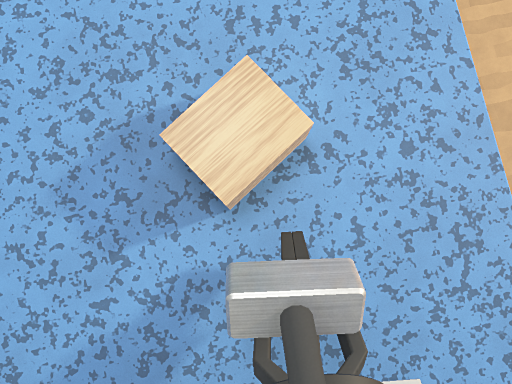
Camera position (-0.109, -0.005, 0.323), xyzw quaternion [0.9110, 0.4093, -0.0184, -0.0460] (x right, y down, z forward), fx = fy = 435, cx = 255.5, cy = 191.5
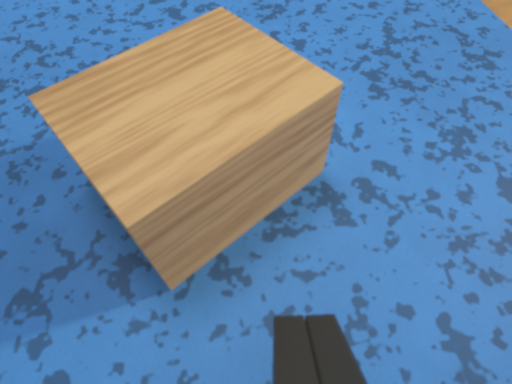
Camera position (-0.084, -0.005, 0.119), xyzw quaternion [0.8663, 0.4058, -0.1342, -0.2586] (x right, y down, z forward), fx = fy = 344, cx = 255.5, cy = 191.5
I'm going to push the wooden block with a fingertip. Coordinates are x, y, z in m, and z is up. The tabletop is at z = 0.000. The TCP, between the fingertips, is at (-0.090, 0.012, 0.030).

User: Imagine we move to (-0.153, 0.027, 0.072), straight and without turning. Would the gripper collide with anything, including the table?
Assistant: No

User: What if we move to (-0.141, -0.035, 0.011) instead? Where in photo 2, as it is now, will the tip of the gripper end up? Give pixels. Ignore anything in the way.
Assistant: (70, 322)

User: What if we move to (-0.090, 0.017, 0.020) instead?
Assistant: (314, 339)
